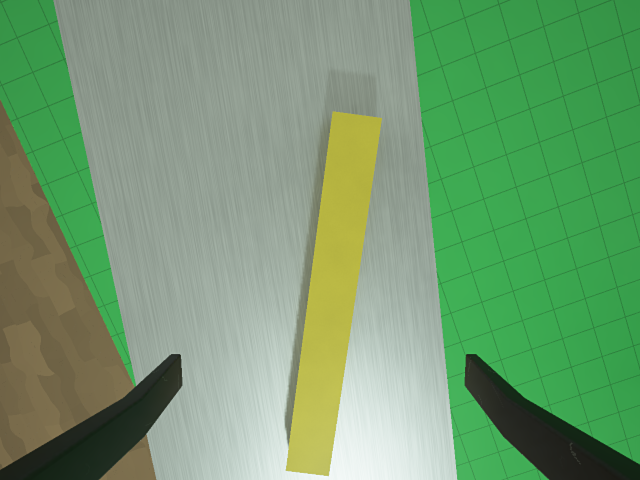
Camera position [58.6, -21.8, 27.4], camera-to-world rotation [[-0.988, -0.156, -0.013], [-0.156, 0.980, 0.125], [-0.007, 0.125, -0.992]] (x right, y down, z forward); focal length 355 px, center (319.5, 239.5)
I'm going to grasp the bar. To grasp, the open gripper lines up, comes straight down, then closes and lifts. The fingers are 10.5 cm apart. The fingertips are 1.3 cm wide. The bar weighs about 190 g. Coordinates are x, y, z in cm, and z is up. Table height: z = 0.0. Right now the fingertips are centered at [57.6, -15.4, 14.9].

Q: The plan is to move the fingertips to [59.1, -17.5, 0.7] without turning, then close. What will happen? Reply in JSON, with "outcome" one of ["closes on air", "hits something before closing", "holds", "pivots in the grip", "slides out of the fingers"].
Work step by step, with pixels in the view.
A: Open fingertips: [239, 250] and [377, 249]
Their height above the table: 0.7 cm
Way in: clear.
The fingers overlap it by 1.6 cm from their tips.
Width at the pads: 3.3 cm
Once gripped, the pads press on it head-on.
Weight: about 190 g
Center of mass: [330, 301], 3.9 cm horizontally from the middle of where it's gripped
The pads can hold that.
Answer: {"outcome": "holds"}
